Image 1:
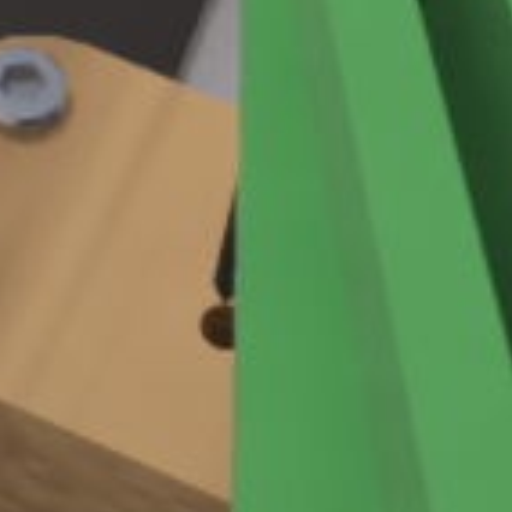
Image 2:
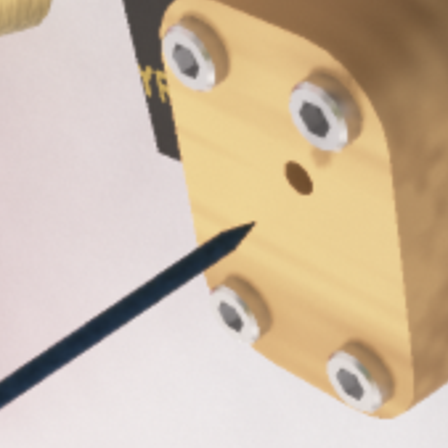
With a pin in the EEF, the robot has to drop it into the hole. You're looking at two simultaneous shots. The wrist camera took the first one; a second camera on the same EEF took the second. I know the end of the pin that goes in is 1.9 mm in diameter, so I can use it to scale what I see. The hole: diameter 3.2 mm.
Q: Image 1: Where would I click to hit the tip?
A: [224, 301]
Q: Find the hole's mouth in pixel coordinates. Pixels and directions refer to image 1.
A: [225, 326]
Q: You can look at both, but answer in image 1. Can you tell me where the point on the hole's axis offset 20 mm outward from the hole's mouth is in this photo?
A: [261, 178]
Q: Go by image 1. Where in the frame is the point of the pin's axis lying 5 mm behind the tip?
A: [232, 265]
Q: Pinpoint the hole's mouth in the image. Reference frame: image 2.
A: [298, 178]
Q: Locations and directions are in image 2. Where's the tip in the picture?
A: [254, 222]
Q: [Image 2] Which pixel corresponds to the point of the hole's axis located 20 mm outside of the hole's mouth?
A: [103, 309]
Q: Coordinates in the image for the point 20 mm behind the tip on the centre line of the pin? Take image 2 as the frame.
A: [57, 356]
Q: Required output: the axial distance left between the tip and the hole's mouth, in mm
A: 5.7 mm
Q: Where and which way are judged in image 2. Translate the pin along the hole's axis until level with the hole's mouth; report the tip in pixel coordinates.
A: [309, 185]
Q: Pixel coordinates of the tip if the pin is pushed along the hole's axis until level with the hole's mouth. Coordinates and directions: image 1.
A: [214, 341]
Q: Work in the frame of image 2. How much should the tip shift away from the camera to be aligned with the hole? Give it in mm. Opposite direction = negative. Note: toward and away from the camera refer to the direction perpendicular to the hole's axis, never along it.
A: 0.7
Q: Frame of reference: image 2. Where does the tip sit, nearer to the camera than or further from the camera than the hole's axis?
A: Nearer
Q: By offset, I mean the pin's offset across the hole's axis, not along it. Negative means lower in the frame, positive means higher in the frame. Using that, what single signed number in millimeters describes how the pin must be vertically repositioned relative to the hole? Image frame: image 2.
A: +1.0 mm
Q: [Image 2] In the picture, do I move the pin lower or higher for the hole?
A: Move it higher in the picture.
